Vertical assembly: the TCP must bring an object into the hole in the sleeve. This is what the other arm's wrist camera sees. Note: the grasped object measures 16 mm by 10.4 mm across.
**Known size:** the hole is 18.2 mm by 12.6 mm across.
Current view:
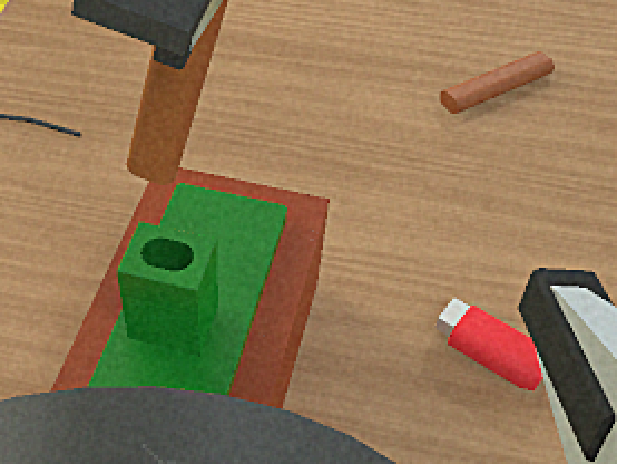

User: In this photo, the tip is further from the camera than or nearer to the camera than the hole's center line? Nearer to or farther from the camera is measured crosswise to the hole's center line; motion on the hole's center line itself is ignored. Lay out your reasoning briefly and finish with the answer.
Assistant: Tip at (151,169), hole at (167,254)
Gap along the axis ≈ 36.9 mm
Pushed straight in, it lands at (158,243)
Its miss has a component of 11.1 px further from the camera
Scale that way ≈ 2.32 px/mm
Offset = 11.1 / 2.32 = 4.8 mm
Answer: Further
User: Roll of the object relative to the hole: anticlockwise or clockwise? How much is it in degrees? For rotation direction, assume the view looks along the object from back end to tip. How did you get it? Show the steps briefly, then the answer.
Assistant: Across its tip, its midline runs from (127,160) to (175,178)
Matched to the hole, that would run from (127,159) to (175,178)
So it's rolled about 1° anticlockwise
Answer: Anticlockwise, 1°
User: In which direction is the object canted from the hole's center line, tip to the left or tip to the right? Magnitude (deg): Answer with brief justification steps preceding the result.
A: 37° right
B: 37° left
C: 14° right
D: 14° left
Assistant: Tip at (151,169)
30 mm back along its center line: (170,95)
If it were straight, that would be at (144,94)
The difference has a component of 26.5 px to the right
At about 3.57 px/mm, that's 26.5 / 3.57 = 7.4 mm
Its back end leans asin(7.4 / 30) = 14° that way, so its tip points to the left
Answer: D
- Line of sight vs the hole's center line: 38°
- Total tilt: 14°
